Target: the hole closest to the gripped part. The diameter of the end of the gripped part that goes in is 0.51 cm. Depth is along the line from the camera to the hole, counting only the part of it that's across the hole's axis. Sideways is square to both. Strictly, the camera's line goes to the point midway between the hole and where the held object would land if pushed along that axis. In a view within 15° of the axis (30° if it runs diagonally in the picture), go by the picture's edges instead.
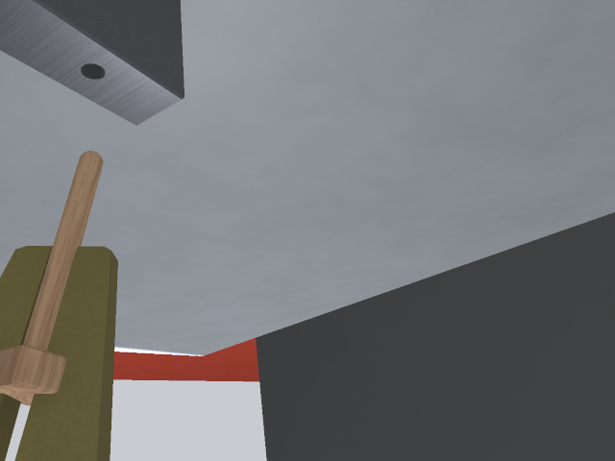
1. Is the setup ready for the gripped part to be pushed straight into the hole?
No. Swing the gripped part's back end 10.1° to the right and 4.3° further from the camera, pivoting on its tip. Shift the gripped part 0.9 mm to the left and 1.1 mm nearer to the camera. Then slide it straight in.
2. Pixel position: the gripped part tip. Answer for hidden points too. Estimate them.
(93, 153)
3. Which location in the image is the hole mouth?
(93, 71)
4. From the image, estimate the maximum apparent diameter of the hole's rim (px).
25 px
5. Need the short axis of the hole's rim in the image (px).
15 px
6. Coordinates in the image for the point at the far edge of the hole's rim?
(92, 79)
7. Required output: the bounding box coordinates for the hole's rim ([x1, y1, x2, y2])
[80, 63, 105, 79]
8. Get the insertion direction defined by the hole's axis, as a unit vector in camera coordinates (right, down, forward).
[-0.13, -0.91, 0.40]
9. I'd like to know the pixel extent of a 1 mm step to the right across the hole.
4.5
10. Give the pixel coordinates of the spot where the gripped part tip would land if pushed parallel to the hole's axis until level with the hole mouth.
(96, 75)
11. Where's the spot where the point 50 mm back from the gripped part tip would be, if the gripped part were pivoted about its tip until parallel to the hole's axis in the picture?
(84, 377)
